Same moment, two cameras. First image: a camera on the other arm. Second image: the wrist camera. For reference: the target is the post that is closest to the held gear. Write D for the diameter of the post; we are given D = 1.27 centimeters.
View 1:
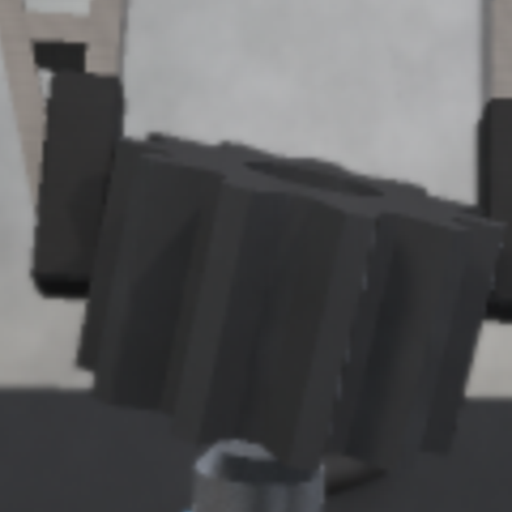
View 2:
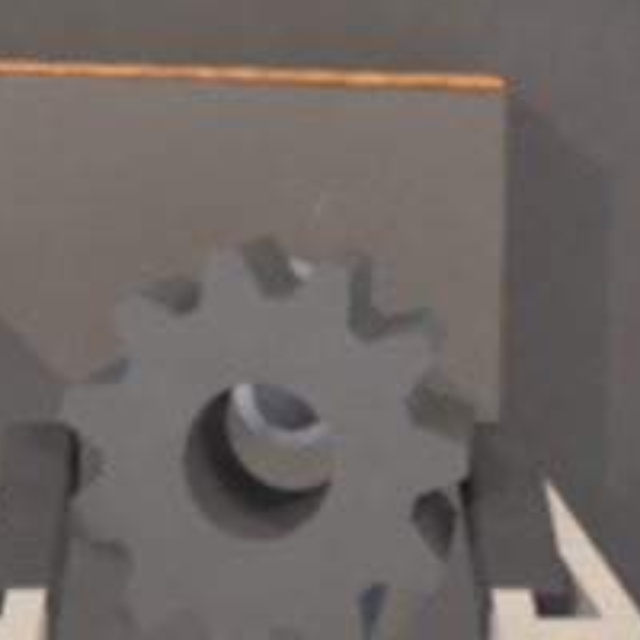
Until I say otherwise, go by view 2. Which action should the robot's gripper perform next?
Tilt the held gear's rear end 9 deg to the right and 5 deg toward the bottom of the picture, pivoting on its leading end. Shift the held gear 2 mm toward the top of the picture. Then guide it straight on.
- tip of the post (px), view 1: (261, 448)
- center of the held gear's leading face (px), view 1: (264, 400)
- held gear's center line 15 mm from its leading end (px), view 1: (297, 254)
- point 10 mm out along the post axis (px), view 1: (267, 346)
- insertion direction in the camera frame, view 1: [-0.06, 0.99, 0.12]
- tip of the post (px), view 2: (292, 389)
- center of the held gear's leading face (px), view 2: (292, 420)
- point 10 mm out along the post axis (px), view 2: (294, 413)
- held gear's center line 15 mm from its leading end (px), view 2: (270, 446)
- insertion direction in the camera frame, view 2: [0.00, 0.07, 1.00]
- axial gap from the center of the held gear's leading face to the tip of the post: 4 mm
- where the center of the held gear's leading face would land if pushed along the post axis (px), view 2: (292, 409)
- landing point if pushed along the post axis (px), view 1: (261, 443)
